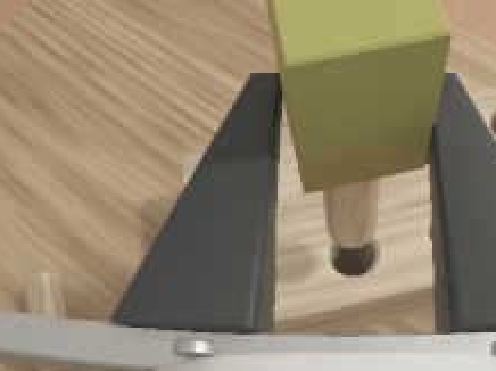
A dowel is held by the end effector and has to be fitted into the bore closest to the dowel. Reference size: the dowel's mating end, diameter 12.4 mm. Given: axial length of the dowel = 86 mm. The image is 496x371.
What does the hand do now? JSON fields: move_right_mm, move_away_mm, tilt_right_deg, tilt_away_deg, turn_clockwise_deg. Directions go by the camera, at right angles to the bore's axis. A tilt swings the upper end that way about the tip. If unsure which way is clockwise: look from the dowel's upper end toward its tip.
{"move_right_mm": 0.0, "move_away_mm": 0.1, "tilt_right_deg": 0, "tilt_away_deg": 0, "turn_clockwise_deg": 0}
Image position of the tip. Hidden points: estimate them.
(351, 224)
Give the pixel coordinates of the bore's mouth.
(352, 253)
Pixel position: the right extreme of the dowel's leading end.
(377, 223)
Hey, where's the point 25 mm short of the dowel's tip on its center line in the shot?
(351, 181)
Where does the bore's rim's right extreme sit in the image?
(375, 253)
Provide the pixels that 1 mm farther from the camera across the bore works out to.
3.4
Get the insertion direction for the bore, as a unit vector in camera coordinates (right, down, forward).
[-0.01, 0.56, 0.83]
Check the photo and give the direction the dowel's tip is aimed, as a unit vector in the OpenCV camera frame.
[-0.01, 0.56, 0.83]
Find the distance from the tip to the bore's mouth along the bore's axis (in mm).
22.9
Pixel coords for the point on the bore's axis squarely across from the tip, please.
(351, 223)
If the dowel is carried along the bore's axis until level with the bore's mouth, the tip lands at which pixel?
(352, 253)
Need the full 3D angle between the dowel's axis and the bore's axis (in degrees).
0
